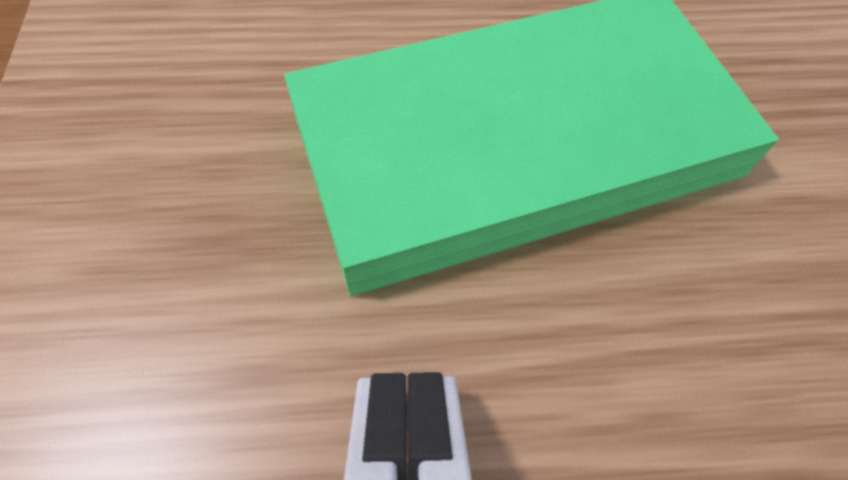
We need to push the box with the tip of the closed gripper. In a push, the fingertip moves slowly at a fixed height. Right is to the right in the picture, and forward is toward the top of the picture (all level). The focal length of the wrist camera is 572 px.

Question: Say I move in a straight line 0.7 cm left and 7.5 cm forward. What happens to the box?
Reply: It slides, and turns clockwise by about 25° (seen from above).
